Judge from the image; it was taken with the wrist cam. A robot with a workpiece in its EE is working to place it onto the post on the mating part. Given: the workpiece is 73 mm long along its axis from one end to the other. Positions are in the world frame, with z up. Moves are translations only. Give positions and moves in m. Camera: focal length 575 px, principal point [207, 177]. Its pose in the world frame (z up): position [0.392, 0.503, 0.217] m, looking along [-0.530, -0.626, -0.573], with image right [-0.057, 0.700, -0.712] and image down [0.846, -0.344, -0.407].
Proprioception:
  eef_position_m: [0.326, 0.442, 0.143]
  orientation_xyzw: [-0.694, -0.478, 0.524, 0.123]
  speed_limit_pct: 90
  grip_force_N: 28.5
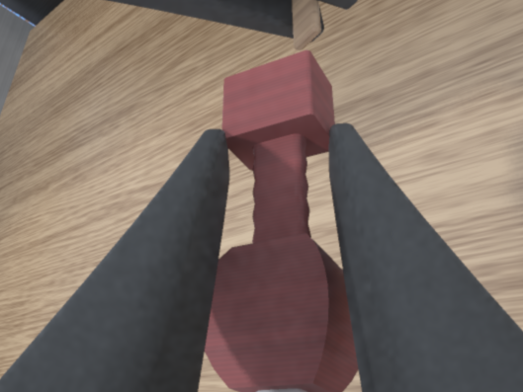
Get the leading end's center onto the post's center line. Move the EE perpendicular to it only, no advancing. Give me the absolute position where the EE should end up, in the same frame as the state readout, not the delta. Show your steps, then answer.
Now at [0.326, 0.442, 0.143]
Move by [0.000, 0.004, -0.006]
x: 0.326 + 0.000 = 0.326
y: 0.442 + 0.004 = 0.446
z: 0.143 - 0.006 = 0.137
Final answer: [0.326, 0.446, 0.137]
